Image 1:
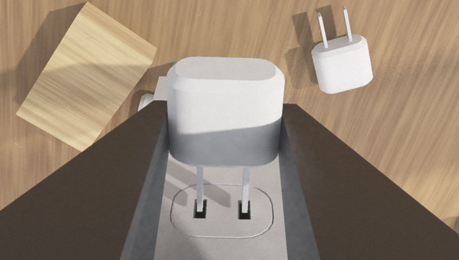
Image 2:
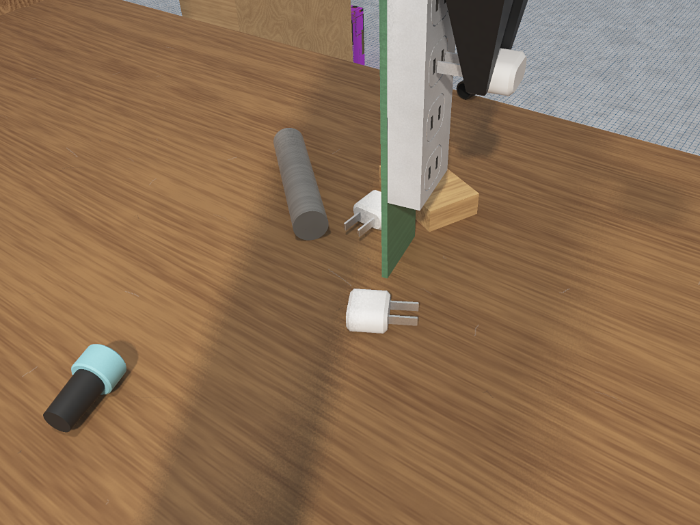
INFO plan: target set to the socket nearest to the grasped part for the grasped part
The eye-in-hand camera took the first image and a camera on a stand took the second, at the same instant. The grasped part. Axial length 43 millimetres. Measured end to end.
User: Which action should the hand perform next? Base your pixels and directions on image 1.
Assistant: It's lined up and straight, so push it straight in.
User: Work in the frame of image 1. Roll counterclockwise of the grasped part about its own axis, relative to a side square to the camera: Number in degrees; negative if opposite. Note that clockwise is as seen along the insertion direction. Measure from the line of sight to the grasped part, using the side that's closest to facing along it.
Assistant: 0
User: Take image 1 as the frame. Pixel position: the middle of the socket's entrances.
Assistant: (222, 209)
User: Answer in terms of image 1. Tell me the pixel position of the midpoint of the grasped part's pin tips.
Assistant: (222, 205)
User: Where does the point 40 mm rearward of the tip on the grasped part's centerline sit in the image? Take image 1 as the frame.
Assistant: (225, 80)
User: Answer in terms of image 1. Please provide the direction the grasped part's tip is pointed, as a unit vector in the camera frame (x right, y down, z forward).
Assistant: [-0.03, 0.85, 0.53]
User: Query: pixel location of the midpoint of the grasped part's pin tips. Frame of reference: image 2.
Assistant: (440, 62)
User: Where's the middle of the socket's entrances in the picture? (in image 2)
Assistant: (438, 61)
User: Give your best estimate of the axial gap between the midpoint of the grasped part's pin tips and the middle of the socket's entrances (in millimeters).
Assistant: 1.4 mm
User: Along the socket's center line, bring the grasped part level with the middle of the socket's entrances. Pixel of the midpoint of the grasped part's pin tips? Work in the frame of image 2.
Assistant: (438, 61)
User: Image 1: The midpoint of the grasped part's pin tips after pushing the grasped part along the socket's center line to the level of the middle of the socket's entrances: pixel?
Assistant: (222, 209)
